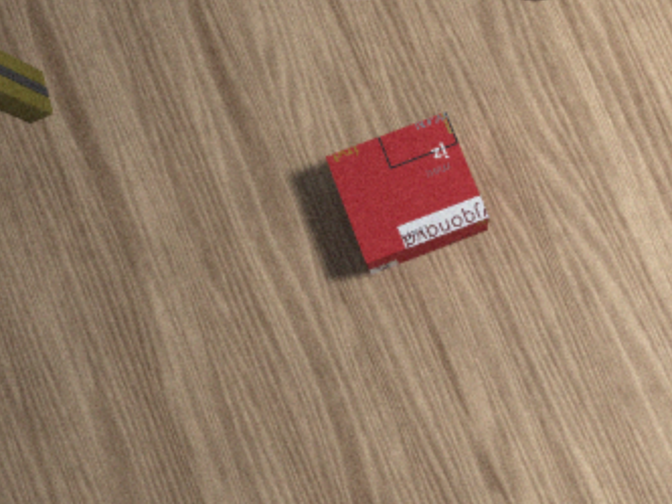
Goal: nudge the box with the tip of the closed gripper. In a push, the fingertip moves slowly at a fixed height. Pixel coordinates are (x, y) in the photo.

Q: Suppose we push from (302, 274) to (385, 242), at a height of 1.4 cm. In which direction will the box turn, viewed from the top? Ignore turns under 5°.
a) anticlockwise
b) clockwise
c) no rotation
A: a

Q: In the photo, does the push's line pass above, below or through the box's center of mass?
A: Below it

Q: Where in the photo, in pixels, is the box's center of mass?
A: (408, 194)

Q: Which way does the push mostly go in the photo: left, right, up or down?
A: right
